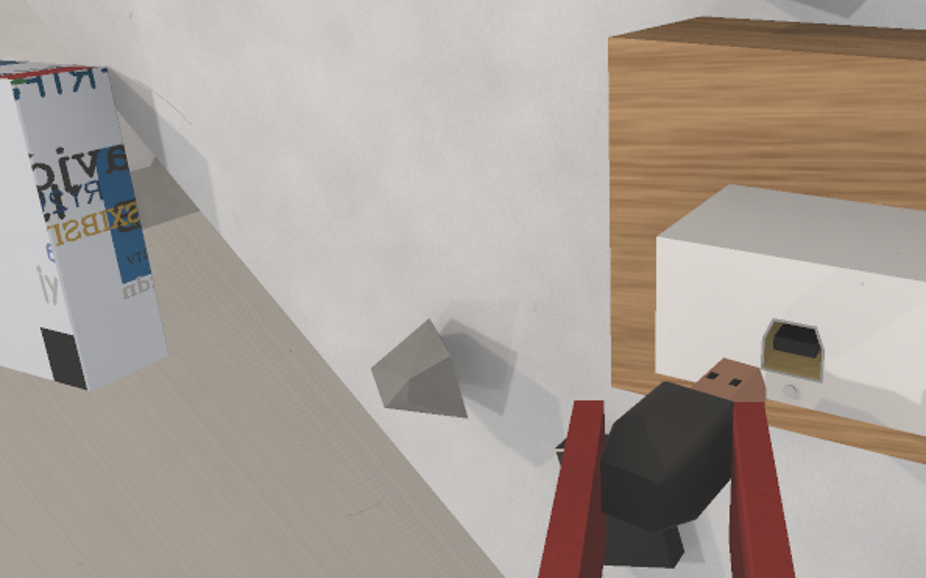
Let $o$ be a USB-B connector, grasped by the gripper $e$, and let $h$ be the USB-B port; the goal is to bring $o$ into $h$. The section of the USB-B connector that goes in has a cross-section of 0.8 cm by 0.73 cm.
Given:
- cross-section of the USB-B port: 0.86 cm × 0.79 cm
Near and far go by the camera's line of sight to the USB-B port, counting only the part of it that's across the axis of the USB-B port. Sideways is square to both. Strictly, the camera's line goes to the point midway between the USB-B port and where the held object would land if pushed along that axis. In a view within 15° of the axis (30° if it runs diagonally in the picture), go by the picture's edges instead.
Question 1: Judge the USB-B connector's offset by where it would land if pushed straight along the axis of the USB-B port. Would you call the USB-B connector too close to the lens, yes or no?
No
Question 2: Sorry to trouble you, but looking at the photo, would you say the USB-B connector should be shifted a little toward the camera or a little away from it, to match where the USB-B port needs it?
toward
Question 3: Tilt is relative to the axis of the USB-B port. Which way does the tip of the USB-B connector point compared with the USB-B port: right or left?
Right
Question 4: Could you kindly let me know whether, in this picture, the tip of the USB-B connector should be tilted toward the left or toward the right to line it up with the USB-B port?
The tip should be tilted toward the left.
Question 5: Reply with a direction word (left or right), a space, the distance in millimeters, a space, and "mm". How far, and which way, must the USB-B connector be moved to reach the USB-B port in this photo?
right 3.0 mm
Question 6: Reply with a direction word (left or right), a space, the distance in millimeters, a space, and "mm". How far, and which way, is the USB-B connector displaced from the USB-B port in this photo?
left 3.0 mm
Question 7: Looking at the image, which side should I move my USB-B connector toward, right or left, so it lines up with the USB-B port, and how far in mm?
Right, 3.0 mm
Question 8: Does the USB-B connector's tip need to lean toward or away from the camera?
It needs to lean away from the camera.
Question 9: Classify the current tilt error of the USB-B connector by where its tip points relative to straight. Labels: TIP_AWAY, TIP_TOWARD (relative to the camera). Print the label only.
TIP_TOWARD
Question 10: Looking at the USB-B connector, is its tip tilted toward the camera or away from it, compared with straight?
toward
